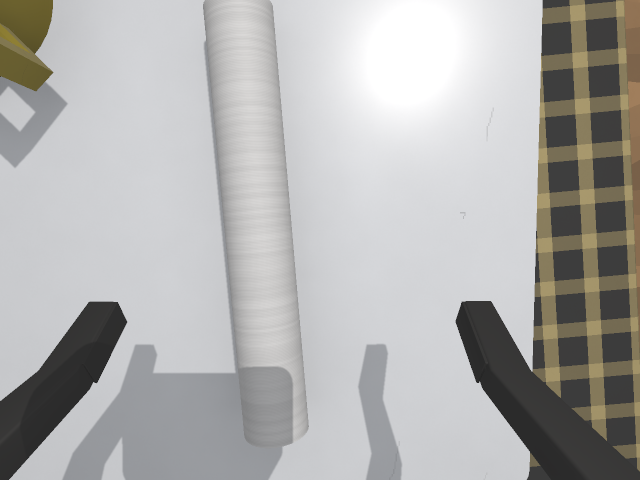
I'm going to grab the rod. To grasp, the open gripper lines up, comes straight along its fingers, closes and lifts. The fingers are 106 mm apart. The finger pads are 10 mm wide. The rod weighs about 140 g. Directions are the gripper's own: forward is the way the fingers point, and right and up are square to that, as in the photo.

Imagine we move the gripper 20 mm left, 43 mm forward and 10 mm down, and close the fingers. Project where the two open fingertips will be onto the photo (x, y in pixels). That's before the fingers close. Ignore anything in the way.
(124, 249) and (376, 249)

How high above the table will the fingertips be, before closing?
39 mm

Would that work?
No

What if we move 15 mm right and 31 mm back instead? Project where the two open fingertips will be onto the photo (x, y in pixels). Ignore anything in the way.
(130, 407) and (550, 407)

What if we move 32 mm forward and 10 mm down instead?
(163, 265) and (430, 265)
